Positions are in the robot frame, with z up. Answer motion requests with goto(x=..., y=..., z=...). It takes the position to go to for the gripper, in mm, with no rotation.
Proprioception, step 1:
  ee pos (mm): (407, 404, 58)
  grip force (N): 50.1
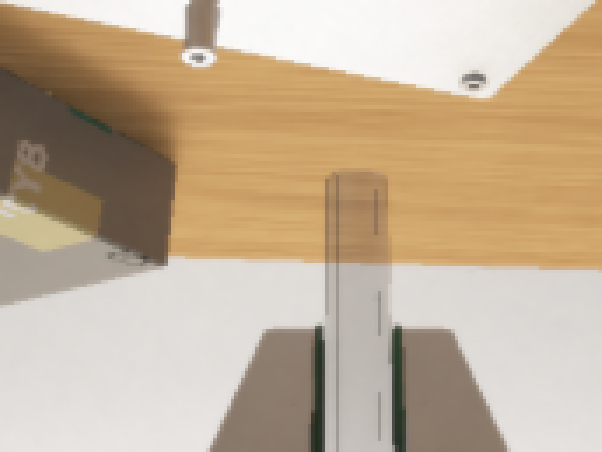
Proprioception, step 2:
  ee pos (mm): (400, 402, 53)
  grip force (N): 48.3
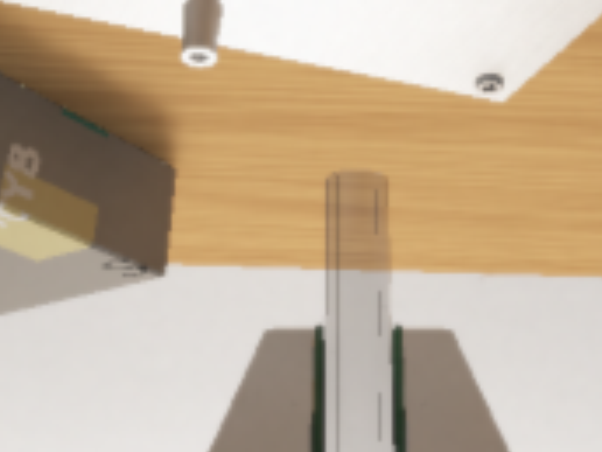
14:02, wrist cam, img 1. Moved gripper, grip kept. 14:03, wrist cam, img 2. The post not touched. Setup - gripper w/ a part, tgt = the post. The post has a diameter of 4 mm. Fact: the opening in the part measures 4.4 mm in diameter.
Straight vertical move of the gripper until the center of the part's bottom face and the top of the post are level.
goto(x=400, y=402, z=52)
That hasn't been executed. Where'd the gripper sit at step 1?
(407, 404, 58)
